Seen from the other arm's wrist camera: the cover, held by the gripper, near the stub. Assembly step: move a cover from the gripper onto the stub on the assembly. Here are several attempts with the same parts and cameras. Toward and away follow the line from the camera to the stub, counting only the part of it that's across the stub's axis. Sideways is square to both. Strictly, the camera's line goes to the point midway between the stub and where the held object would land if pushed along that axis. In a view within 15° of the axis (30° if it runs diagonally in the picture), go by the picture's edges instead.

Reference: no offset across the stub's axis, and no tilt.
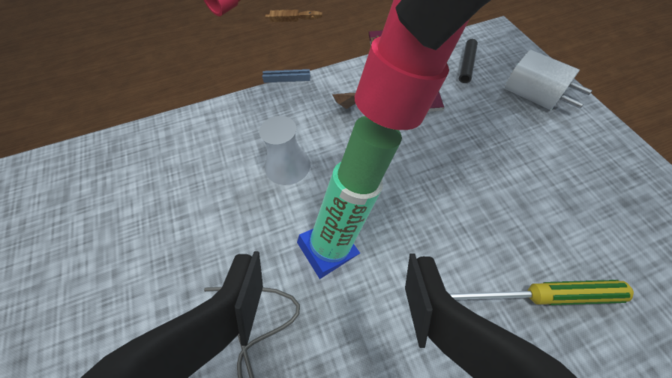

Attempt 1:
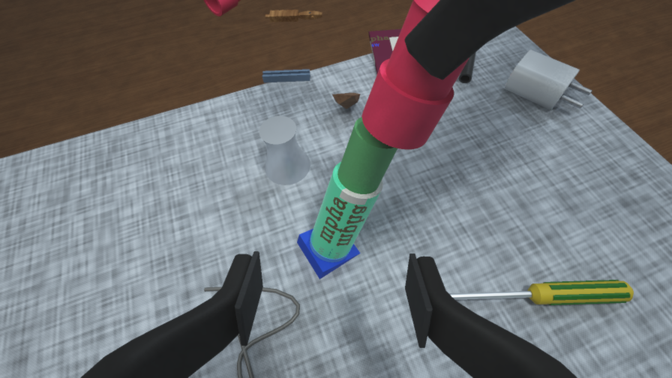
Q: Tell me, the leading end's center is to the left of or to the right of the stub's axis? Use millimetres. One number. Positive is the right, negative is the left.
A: 5.6

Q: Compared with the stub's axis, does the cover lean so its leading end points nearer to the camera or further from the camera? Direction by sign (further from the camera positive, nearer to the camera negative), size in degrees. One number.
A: 1

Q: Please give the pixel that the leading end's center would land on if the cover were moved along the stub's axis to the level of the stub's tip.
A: (390, 136)

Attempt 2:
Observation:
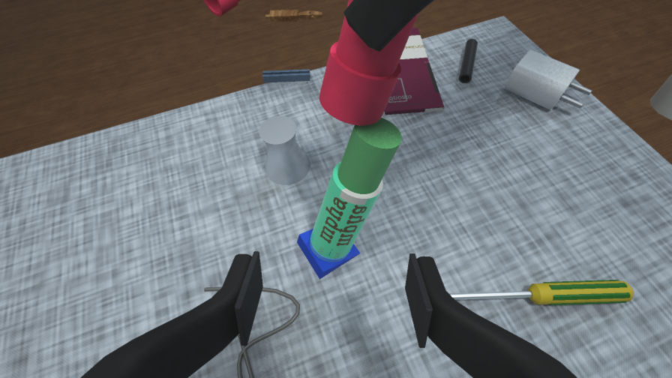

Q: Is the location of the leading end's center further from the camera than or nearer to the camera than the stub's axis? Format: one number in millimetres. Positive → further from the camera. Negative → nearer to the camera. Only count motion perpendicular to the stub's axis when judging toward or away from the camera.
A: 8.6

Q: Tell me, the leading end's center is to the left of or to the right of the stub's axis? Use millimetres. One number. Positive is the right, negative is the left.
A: -16.0

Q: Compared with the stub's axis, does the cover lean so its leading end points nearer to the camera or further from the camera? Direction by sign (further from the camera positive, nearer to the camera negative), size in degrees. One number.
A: 0

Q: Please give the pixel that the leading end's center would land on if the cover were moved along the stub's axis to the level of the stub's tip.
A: (349, 109)

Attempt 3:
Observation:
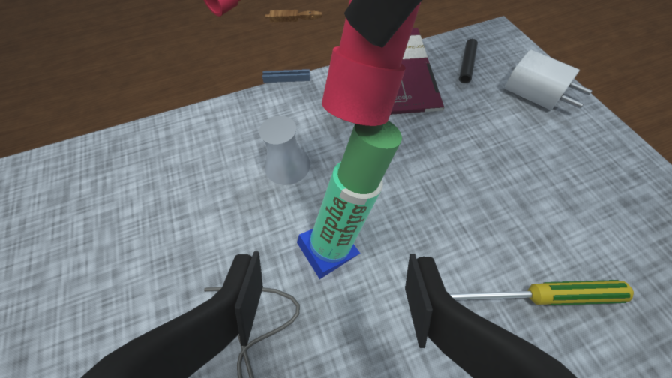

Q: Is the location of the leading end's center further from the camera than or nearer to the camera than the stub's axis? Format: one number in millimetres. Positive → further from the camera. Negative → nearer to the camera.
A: 1.5

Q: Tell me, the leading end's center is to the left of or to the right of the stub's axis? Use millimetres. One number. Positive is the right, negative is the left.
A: -13.1

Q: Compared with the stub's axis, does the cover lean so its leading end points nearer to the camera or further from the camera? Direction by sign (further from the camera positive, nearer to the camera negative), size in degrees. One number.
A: -14

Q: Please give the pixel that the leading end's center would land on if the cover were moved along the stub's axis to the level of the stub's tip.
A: (352, 119)

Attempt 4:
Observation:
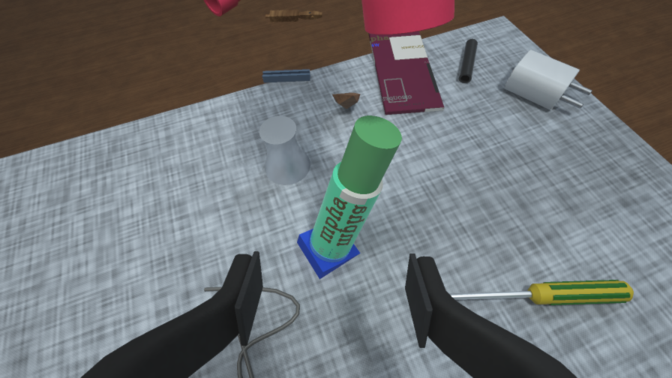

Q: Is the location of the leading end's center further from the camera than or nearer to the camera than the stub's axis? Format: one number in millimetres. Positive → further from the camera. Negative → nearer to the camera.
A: 0.4

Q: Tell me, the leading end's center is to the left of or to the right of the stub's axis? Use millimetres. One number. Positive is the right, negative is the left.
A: -5.4

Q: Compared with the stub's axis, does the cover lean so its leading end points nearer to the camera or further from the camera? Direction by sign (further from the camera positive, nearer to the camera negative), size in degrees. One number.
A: -6

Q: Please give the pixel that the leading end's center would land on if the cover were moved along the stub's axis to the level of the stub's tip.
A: (367, 126)

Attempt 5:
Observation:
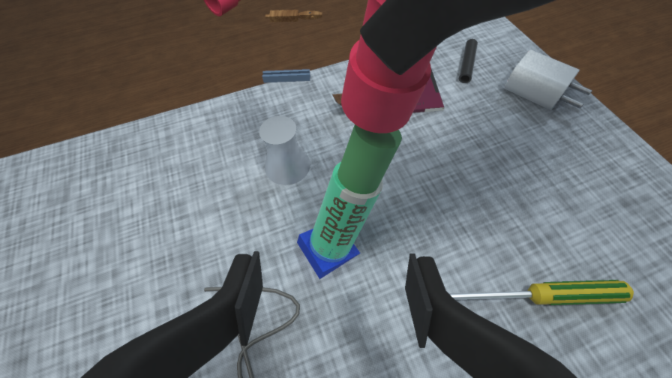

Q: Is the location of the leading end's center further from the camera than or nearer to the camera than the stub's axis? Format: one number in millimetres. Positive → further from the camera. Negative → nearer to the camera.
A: 0.2

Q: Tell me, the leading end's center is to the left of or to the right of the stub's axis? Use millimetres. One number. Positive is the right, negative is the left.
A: -5.2

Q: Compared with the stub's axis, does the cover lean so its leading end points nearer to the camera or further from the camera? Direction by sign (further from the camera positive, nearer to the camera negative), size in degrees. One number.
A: 15

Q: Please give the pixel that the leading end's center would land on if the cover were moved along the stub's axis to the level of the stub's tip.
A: (367, 126)

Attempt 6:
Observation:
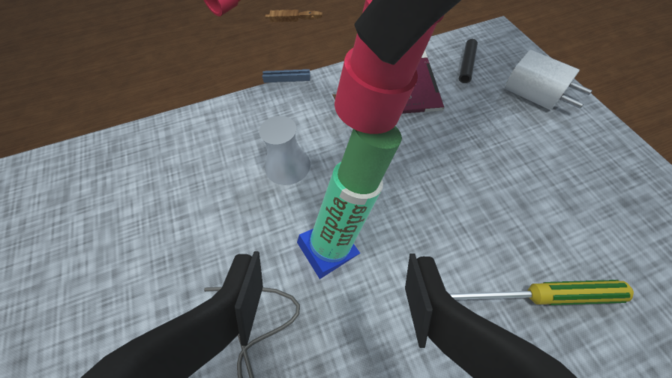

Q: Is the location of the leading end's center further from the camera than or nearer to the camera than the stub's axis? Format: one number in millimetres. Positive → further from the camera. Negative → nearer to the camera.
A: 7.5

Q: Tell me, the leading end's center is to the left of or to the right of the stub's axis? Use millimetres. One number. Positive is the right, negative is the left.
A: -8.6

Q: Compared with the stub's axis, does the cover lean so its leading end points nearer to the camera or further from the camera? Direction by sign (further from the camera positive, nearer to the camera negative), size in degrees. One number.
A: 9

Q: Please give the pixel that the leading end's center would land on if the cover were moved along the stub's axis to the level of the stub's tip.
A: (364, 115)

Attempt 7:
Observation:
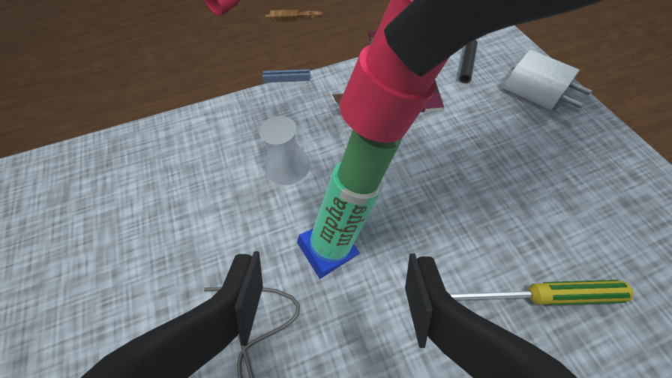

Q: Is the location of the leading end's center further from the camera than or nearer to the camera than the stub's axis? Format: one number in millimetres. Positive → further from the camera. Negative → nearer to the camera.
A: -5.3

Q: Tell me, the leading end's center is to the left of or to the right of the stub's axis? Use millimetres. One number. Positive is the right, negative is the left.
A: -4.5

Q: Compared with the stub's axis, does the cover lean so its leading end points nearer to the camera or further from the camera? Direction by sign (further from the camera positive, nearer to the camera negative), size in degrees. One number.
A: 4

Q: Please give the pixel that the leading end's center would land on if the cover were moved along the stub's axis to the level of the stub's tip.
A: (366, 134)
